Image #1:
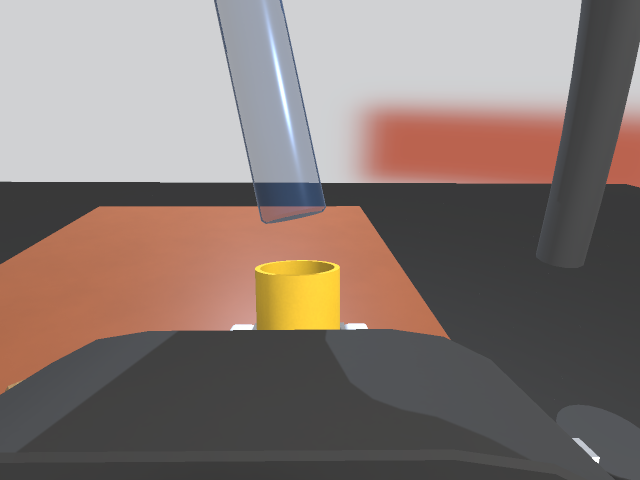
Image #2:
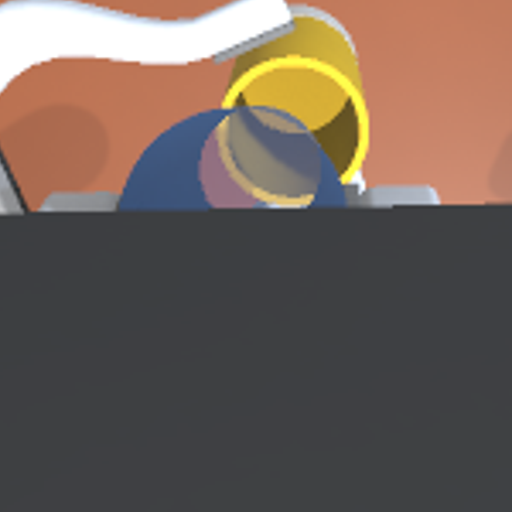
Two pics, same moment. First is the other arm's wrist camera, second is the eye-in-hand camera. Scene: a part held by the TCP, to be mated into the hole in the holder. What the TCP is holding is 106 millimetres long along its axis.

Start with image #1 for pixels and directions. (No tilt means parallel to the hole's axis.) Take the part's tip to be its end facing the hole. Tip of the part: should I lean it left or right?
Left.
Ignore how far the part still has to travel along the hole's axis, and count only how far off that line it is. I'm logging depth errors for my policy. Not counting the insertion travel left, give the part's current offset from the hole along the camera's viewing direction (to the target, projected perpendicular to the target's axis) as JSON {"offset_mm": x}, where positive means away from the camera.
{"offset_mm": -6}
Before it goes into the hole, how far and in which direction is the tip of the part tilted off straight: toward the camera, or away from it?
7° toward the camera
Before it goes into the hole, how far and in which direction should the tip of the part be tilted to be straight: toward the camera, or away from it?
7° away from the camera
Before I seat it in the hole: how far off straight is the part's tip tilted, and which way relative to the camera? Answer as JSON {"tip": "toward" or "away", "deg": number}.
{"tip": "toward", "deg": 7}
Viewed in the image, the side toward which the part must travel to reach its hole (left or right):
Right
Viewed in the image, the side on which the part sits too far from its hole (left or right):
Left
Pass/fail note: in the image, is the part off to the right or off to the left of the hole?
Off to the left
